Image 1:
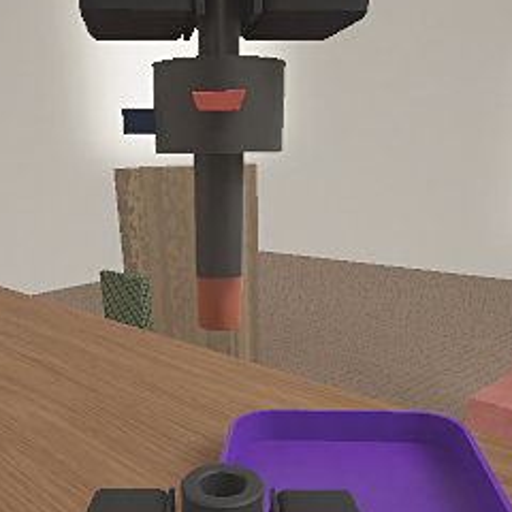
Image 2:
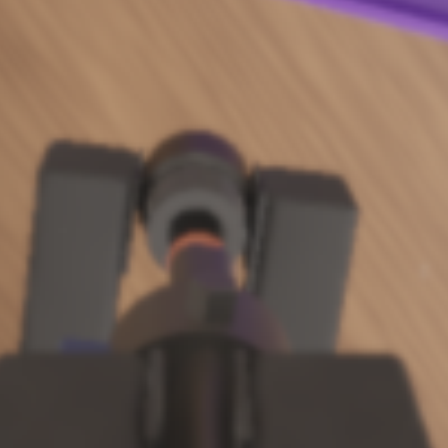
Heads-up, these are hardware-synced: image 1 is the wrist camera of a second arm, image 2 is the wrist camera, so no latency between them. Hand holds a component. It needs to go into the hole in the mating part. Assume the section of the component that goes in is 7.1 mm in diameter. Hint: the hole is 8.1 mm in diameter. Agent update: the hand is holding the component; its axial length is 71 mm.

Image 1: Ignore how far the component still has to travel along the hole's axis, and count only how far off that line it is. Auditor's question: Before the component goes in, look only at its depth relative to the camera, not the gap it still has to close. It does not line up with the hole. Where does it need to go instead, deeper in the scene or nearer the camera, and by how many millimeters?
Nearer the camera, 7 mm
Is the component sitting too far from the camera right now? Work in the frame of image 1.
Yes
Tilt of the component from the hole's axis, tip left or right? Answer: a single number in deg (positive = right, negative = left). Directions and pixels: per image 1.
0
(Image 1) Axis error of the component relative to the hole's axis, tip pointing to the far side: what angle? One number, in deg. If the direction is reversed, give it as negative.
0
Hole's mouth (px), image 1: [222, 482]
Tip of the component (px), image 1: [219, 325]
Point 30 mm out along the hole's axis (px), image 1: [222, 307]
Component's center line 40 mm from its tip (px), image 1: [218, 41]
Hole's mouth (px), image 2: [195, 235]
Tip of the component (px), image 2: [198, 261]
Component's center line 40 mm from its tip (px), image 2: [198, 438]
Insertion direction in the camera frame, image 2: [0.00, -0.32, 0.95]
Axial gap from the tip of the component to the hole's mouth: 25 mm
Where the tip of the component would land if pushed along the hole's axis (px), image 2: [198, 188]
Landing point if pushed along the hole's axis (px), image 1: [219, 462]
